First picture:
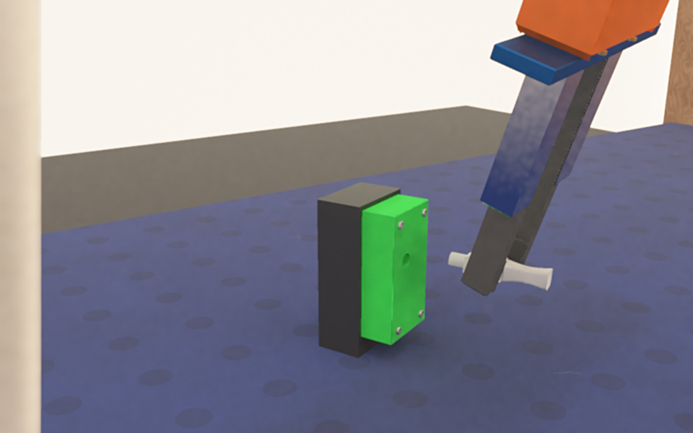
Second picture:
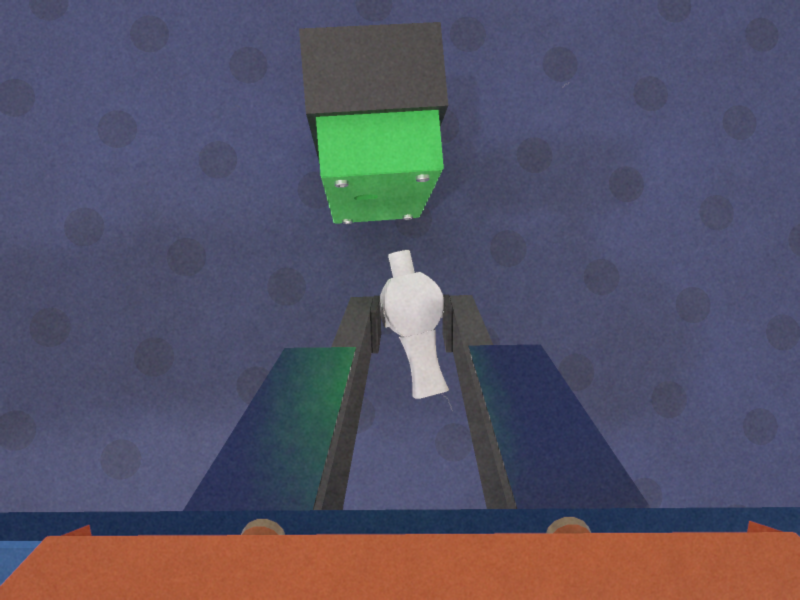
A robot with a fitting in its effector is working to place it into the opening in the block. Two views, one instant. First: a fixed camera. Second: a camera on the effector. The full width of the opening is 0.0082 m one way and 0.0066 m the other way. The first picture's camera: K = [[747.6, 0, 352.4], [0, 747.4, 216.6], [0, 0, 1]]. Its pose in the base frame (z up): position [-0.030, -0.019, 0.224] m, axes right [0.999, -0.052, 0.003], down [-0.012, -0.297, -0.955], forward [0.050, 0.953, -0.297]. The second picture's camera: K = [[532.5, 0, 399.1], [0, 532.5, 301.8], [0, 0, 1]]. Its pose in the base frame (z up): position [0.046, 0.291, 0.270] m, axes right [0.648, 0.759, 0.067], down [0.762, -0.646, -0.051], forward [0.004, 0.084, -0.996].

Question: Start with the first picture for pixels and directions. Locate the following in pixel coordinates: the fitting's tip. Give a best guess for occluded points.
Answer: (450, 259)
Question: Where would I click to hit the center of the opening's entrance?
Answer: (406, 261)
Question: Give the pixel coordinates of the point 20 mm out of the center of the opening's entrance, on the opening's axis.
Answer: (443, 269)
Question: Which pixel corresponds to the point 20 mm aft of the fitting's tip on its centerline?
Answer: (491, 267)
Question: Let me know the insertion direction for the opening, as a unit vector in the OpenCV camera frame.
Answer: [-0.84, -0.16, 0.51]
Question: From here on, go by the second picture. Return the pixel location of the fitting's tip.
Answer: (398, 252)
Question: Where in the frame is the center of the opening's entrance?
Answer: (366, 197)
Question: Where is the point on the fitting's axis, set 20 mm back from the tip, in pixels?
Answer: (412, 312)
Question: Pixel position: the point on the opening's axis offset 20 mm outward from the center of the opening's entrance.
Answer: (371, 257)
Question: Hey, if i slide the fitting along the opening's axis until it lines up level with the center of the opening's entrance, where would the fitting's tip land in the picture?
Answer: (393, 193)
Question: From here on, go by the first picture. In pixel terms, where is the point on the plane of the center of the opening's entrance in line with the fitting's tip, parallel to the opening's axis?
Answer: (415, 251)
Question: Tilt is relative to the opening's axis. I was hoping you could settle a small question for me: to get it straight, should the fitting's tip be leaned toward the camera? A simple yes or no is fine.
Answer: No
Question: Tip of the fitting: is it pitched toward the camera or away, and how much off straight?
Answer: Toward, 9°
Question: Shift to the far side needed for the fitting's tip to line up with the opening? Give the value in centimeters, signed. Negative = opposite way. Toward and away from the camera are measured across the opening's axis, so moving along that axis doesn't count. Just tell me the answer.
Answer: -0.74
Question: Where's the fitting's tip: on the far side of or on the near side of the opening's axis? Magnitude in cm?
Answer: 0.74 cm to the far side
